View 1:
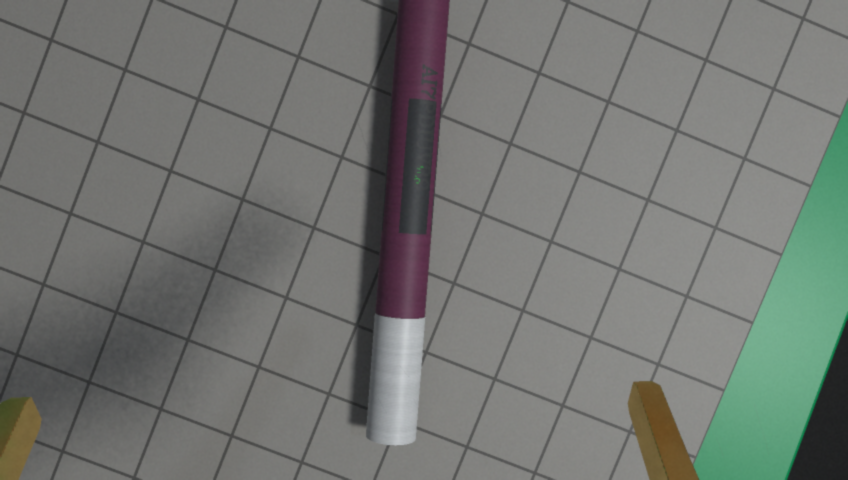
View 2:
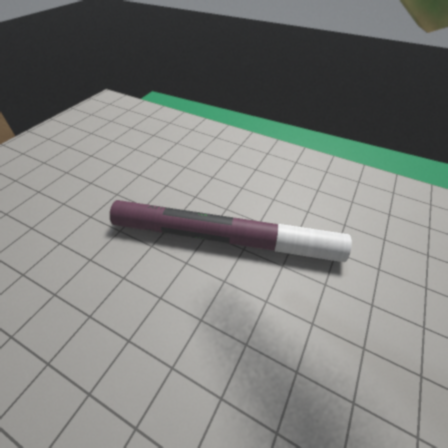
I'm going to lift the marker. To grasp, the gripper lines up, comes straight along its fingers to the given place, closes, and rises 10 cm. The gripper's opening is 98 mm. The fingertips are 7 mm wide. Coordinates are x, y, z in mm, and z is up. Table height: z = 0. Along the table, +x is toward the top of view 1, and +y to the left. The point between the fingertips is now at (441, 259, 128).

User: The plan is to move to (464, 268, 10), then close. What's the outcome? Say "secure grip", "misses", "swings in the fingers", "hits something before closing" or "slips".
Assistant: secure grip

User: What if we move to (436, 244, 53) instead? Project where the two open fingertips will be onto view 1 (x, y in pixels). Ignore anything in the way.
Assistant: (225, 349) and (598, 340)

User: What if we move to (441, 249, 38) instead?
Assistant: (217, 318) and (566, 310)

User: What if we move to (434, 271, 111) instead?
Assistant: (15, 422) and (538, 408)
